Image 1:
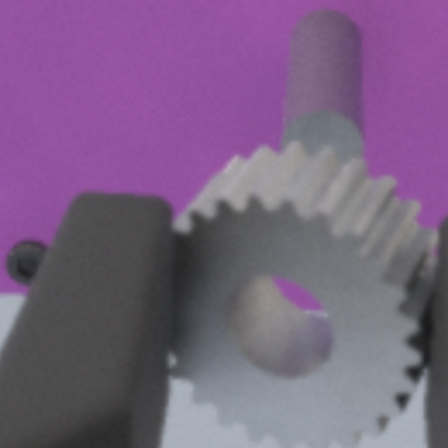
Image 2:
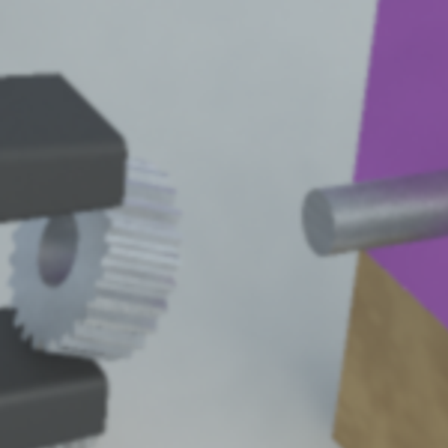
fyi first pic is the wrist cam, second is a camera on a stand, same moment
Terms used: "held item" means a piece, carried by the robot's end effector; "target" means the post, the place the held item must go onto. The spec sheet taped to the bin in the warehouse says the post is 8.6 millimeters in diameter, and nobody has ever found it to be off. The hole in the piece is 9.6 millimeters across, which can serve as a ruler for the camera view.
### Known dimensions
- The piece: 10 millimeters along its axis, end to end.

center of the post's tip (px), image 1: (322, 148)
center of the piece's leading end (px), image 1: (318, 268)
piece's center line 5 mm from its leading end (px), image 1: (298, 298)
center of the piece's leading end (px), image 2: (127, 261)
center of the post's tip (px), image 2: (318, 222)
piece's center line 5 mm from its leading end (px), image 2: (91, 254)
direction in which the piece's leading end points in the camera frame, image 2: [0.86, 0.12, 0.49]
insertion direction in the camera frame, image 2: [0.92, -0.17, 0.36]
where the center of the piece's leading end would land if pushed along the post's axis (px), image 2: (326, 230)
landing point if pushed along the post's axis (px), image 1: (323, 129)

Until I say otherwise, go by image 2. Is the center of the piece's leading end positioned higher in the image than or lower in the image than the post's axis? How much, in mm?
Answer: lower, 1.1 mm

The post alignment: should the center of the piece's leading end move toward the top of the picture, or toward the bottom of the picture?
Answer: up

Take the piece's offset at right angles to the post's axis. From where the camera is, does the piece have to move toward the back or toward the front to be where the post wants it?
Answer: back

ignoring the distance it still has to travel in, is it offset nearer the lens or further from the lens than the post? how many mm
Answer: nearer the lens, 1.8 mm

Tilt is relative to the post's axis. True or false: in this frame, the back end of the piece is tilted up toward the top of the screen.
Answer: True

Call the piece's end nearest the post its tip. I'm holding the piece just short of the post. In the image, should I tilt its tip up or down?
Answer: Up

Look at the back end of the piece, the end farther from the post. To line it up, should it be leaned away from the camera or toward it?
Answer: Away

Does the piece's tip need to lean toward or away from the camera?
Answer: It needs to lean toward the camera.

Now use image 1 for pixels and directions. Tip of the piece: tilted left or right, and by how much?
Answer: Right by 19°

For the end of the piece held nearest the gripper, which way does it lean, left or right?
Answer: left

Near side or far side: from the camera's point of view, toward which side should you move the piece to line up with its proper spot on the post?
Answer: Far side

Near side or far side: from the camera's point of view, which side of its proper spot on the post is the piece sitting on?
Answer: Near side
